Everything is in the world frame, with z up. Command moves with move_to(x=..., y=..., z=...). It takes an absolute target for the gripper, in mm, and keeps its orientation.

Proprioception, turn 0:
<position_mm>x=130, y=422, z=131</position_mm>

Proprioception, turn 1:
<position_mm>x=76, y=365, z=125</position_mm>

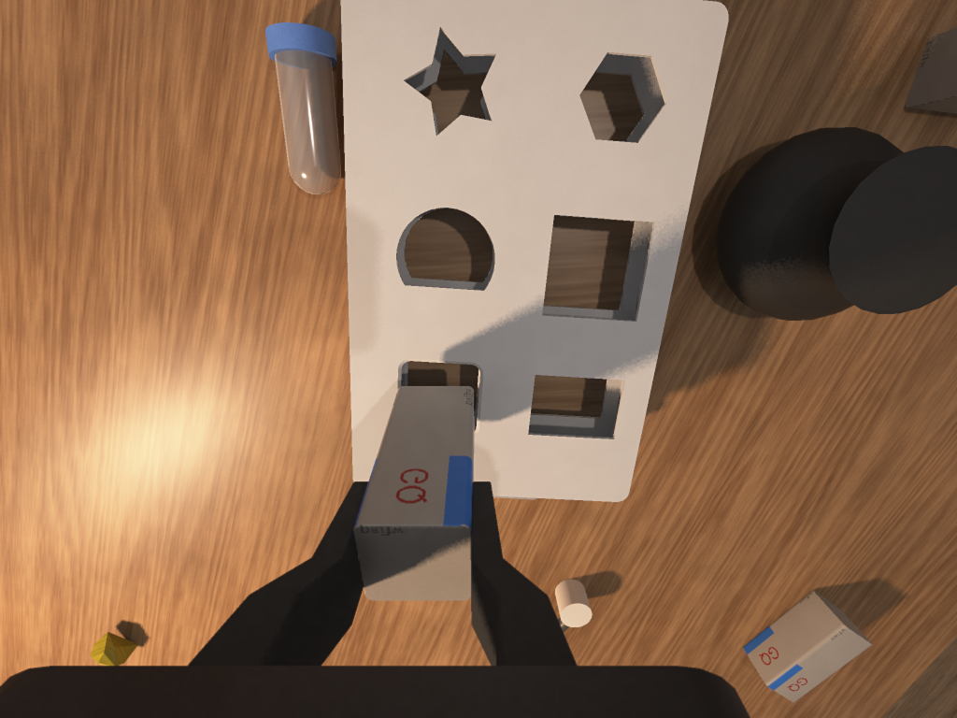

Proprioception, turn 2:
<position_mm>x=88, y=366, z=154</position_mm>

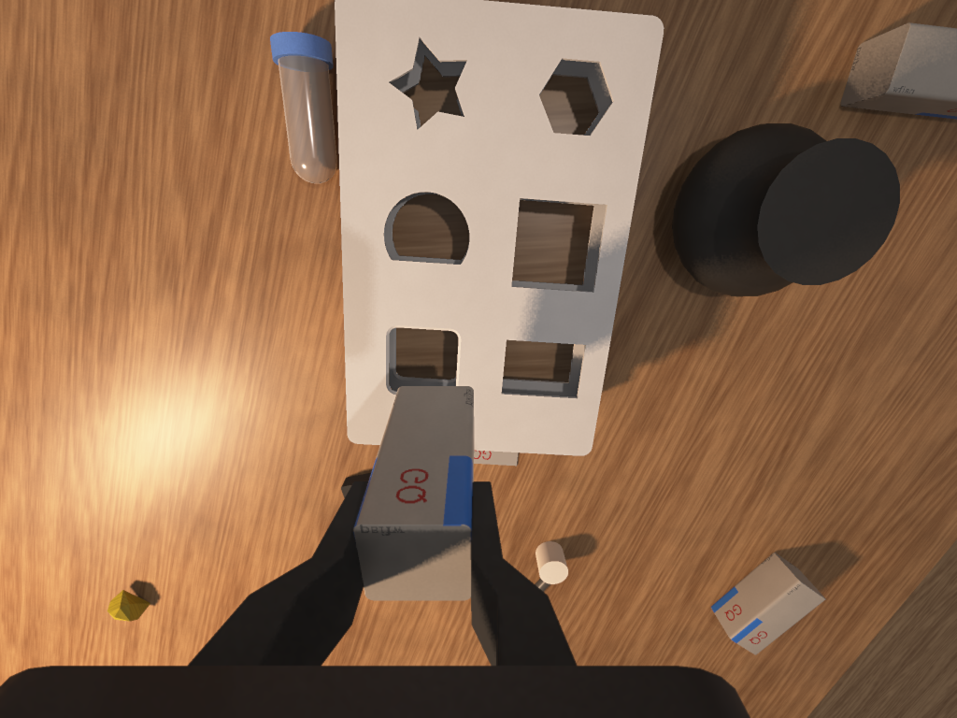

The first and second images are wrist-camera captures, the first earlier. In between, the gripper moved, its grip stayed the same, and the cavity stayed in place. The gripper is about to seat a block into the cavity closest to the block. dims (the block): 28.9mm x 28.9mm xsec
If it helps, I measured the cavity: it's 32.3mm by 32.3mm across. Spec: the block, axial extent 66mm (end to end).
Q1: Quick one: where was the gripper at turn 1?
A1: x=76, y=365, z=125

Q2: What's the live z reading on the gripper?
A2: 154 mm

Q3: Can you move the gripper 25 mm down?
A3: move_to(x=88, y=366, z=129)
